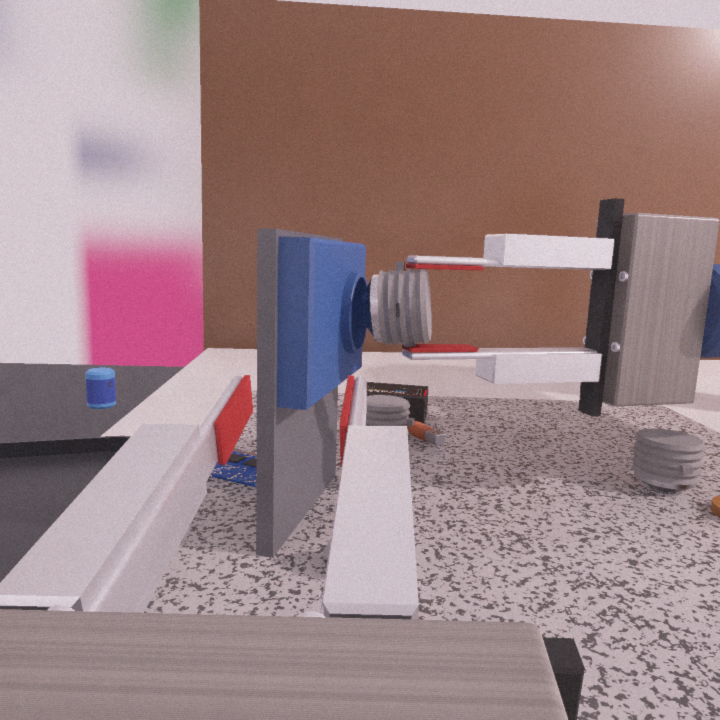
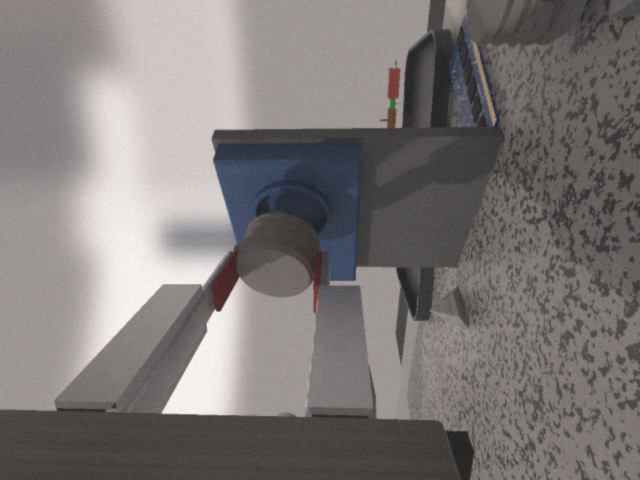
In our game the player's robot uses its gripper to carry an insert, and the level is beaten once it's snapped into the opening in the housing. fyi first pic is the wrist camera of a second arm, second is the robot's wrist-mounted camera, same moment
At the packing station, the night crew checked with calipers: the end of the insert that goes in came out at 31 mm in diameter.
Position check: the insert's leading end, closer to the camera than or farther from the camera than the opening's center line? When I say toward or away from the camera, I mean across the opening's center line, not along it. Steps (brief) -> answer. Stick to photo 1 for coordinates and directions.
Photo 1: leading end at [365, 309], opening at [360, 313]
Photo 2: leading end at [286, 227], opening at [291, 217]
Let g be the gap along the axis, d the offset away from photo 1's camera, and s the offset downward in photo 1
s ≈ -2.0 mm
In photo 1 it looks 2.2 mm out along the axis: 0.97 g + 0.22 d = 2.2
In photo 2 it looks 5.5 mm out along the axis: 0.71 g - 0.7 d - 0.05 s = 5.5
Solving: g = 3.3 mm, d = -4.4 mm
Final answer: closer

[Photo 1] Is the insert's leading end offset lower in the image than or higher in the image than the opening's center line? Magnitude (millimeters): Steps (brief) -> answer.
Leading end at [365, 309], opening at [360, 313]
Gap along the axis ≈ 3.3 mm
Pushed straight in, it lands at [358, 308]
Its miss has a component of 4.3 px up in the image
Scale that way ≈ 2.15 px/mm
Offset = 4.3 / 2.15 = 2.0 mm
Final answer: 2.0 mm higher
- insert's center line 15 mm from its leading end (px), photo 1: [397, 307]
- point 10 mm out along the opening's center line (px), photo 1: [381, 314]
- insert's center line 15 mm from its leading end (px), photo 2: [280, 250]
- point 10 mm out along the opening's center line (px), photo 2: [289, 232]
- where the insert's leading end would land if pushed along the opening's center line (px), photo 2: [287, 223]
